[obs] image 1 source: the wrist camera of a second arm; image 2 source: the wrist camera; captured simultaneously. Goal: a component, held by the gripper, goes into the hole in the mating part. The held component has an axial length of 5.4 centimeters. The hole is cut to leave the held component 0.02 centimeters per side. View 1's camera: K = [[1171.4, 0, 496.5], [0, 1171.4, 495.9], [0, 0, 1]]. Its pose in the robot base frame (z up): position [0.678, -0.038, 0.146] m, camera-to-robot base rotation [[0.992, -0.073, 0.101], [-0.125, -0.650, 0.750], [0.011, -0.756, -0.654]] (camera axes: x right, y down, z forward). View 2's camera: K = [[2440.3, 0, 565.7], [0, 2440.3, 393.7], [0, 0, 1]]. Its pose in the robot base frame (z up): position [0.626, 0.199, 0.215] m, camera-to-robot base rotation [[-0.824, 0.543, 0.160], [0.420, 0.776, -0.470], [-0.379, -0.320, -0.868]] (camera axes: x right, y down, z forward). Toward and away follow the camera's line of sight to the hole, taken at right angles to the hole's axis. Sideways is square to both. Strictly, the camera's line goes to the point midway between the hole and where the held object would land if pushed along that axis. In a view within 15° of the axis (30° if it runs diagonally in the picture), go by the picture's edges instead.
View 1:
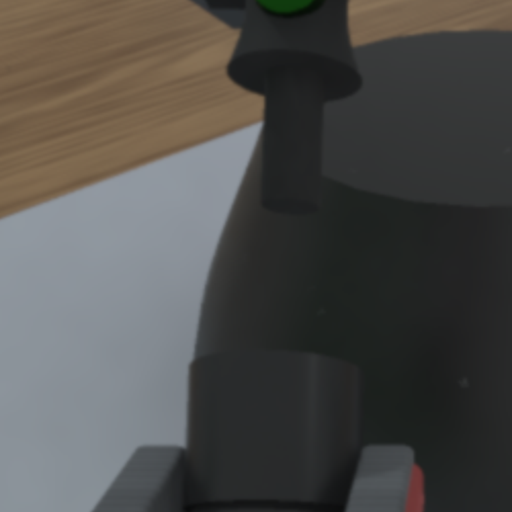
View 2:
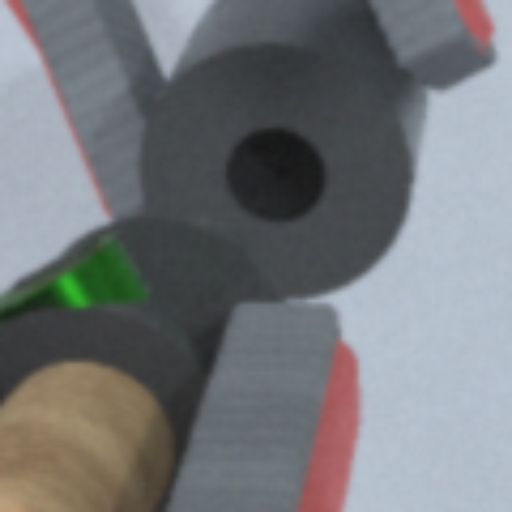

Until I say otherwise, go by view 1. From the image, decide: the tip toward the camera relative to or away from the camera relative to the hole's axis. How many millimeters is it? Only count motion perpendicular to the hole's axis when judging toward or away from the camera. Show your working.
View 1: tip at (290, 206), hole at (277, 372)
View 2: tip at (214, 267), hole at (276, 175)
Let g be the gap along the axis, d the offset away from view 1's camera, and s the offset to the right in view 1
s ≈ 1.1 mm
In view 1 it looks 20.8 mm out along the axis: 0.97 g - 0.24 d = 20.8
In view 2 it looks -2.1 mm across the axis (right is positive): 0.86 d - 0.5 s = -2.1
Solving: g = 21.0 mm, d = -1.8 mm
Answer: 1.8 mm toward

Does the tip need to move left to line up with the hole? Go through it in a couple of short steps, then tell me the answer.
Tip at (290, 206), hole at (277, 372)
Gap along the axis ≈ 21.0 mm
Pushed straight in, it lands at (286, 369)
Its miss has a component of 9.1 px right
Scale that way ≈ 8.2 px/mm
Offset = 9.1 / 8.2 = 1.1 mm
Answer: Yes

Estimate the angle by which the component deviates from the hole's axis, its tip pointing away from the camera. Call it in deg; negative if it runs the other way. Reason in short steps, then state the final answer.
Tip at (290, 206)
20 mm back along its center line: (295, 50)
If it were straight, that would be at (294, 58)
The difference has a component of 8.5 px toward the camera
At about 3.98 px/mm, that's 8.5 / 3.98 = 2.1 mm
Its back end leans asin(2.1 / 20) = 6° that way, so its tip points away from the camera
Answer: 6
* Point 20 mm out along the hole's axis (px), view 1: (281, 219)
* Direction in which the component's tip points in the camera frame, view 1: [-0.03, 1.00, -0.04]
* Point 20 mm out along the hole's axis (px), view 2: (244, 270)
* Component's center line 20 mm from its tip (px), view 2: (147, 361)
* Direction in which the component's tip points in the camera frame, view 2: [0.08, -0.35, 0.93]
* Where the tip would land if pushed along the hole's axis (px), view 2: (250, 167)
